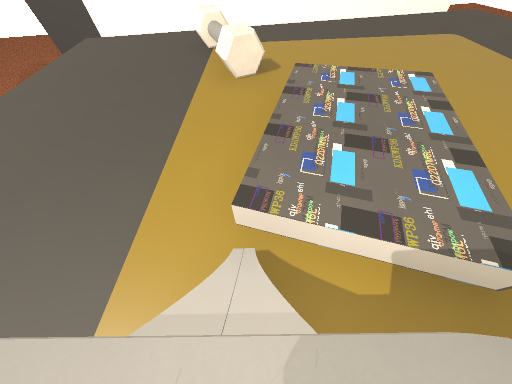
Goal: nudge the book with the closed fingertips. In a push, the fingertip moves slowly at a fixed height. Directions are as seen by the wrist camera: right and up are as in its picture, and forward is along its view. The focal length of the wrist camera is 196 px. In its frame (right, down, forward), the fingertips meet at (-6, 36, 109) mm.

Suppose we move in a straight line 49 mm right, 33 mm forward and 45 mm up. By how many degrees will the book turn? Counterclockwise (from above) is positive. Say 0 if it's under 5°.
0
